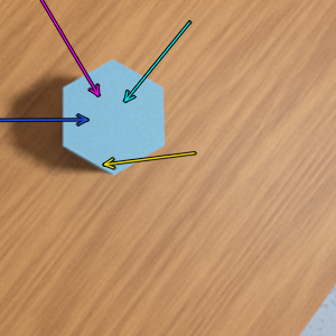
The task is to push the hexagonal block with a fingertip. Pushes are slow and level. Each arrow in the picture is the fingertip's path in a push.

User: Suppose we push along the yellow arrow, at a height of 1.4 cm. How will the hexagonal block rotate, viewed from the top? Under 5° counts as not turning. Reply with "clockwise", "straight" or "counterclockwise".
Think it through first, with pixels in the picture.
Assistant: The push goes from (194, 153) to (104, 164).
In the picture, it goes mostly left.
The center of mass is at (109, 121).
The push's line passes below the center of mass.
Pushing left, below the center of mass, turns it clockwise.
Answer: clockwise
